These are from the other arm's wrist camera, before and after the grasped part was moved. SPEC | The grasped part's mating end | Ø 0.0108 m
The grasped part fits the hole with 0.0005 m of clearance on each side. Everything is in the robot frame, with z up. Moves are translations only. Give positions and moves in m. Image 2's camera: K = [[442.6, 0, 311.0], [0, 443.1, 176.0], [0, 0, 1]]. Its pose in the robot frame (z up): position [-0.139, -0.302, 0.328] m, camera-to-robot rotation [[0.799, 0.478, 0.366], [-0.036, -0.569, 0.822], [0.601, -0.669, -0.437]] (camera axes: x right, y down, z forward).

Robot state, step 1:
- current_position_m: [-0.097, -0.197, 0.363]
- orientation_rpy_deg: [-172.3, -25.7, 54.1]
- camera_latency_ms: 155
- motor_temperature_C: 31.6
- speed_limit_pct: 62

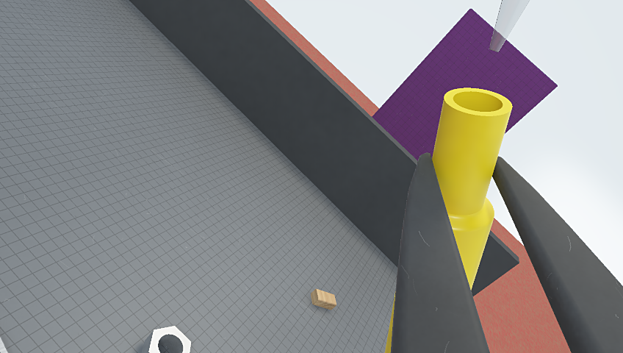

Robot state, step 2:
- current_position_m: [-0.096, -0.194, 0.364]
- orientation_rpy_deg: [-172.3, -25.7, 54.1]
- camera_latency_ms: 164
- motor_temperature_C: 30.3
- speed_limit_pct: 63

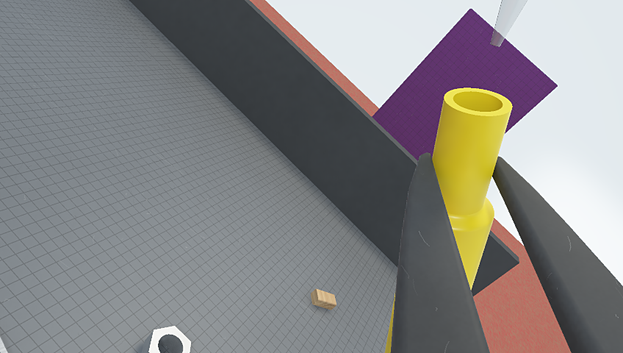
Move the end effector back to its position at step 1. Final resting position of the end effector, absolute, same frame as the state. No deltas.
[-0.097, -0.197, 0.363]

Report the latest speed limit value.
63%

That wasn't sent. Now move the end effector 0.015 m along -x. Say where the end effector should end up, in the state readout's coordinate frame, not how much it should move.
[-0.111, -0.194, 0.364]
